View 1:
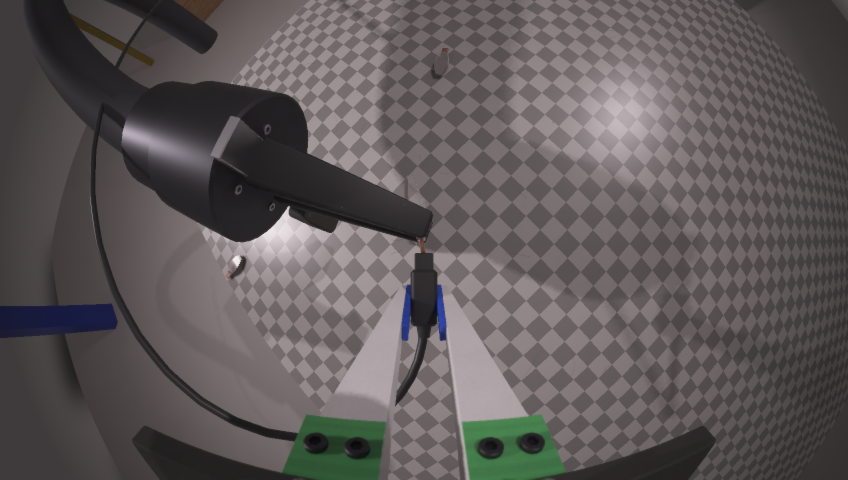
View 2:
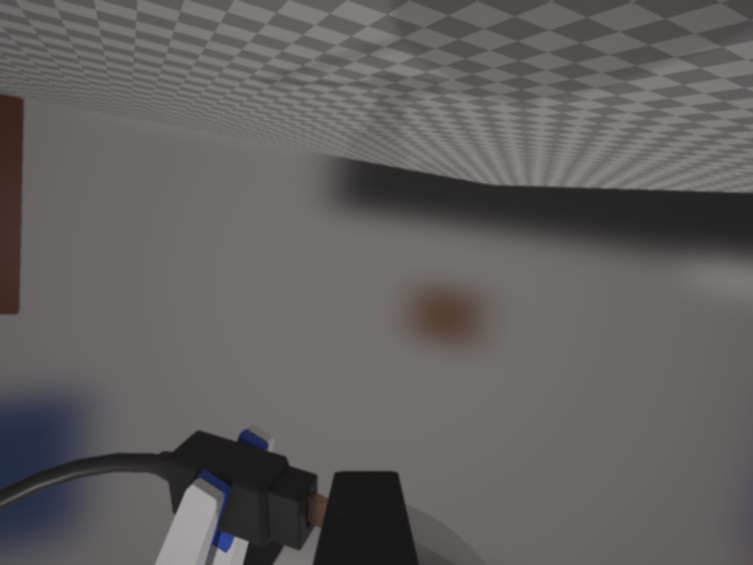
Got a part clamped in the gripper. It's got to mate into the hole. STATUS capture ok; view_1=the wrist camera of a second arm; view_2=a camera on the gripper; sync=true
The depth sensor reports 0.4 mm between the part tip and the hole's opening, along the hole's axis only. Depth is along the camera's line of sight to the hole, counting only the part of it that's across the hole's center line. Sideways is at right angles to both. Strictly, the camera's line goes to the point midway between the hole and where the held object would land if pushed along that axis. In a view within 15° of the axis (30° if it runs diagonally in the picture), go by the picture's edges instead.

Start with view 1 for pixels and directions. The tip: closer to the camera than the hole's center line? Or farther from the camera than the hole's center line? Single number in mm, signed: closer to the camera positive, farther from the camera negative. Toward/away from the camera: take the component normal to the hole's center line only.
-2
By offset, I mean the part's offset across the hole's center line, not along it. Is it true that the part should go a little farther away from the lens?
No
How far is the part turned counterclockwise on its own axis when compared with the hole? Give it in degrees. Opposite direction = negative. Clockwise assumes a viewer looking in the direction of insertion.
-5
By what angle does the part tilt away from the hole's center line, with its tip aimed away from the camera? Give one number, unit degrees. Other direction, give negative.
-2
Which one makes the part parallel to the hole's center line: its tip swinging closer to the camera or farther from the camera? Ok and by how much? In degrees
Farther, 2°
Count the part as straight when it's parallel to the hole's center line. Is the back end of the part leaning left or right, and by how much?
Left, 10°
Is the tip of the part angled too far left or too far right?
Too far right
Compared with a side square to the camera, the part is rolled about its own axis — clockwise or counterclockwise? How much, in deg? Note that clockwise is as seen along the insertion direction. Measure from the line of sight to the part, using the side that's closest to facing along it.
Can't tell exactly from this view: somewhere between 12° clockwise and 20° counterclockwise. A closer look or another angle would help.
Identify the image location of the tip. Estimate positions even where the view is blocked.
[423, 253]
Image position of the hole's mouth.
[424, 254]
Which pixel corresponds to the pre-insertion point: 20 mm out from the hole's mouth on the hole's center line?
[424, 207]
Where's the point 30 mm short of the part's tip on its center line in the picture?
[411, 187]
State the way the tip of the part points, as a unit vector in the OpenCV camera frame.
[0.17, 0.98, -0.14]
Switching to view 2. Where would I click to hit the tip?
[310, 506]
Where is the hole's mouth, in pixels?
[309, 512]
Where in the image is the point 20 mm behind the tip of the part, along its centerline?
[403, 552]
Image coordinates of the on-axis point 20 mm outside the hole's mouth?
[408, 545]
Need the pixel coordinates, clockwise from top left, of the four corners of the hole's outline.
[311, 495], [312, 521], [307, 529], [306, 502]
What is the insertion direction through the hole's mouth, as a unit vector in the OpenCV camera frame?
[-0.94, -0.16, 0.31]
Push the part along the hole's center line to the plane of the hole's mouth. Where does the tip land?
[309, 506]
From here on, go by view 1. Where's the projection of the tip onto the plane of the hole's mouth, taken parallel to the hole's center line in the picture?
[423, 254]
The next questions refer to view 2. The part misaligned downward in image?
No
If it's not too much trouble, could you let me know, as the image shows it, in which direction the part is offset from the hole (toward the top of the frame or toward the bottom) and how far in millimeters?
Toward the top of the frame, 1 mm
